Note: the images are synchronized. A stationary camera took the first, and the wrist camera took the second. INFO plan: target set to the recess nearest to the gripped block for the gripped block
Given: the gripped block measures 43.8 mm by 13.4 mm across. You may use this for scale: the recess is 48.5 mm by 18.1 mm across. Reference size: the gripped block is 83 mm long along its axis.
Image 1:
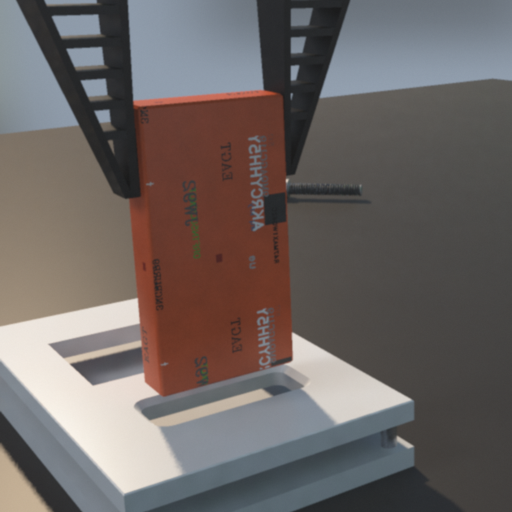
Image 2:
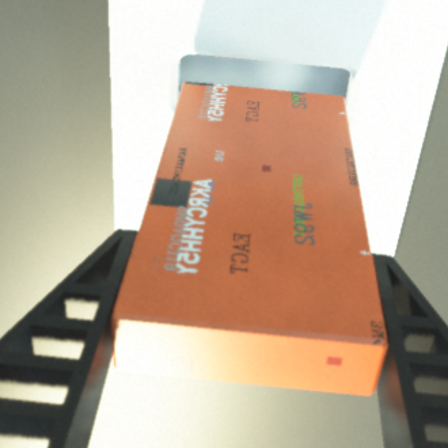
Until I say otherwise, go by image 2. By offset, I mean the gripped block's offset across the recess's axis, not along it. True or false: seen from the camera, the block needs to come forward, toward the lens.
True
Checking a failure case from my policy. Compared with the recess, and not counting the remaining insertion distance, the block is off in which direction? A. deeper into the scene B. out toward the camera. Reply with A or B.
A
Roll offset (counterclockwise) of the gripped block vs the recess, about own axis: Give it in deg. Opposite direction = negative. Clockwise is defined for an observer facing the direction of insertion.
0
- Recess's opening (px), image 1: (224, 392)
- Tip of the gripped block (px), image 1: (221, 372)
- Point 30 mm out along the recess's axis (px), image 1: (219, 300)
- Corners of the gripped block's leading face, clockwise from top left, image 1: (146, 383), (272, 350), (291, 362), (163, 397)
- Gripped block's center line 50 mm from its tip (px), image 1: (211, 213)
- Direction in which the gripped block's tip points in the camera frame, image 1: [0.00, 0.96, 0.29]
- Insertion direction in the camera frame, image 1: [0.00, 0.96, 0.29]
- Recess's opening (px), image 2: (262, 93)
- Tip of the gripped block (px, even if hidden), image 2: (261, 109)
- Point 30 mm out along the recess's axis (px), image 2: (259, 151)
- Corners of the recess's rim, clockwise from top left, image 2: (177, 55), (354, 72), (344, 129), (175, 113)
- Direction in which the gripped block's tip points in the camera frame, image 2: [0.06, -0.50, 0.87]
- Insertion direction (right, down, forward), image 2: [0.06, -0.50, 0.87]
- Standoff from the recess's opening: 6.1 mm
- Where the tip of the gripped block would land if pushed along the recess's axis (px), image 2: (262, 98)
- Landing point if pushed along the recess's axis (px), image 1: (222, 391)
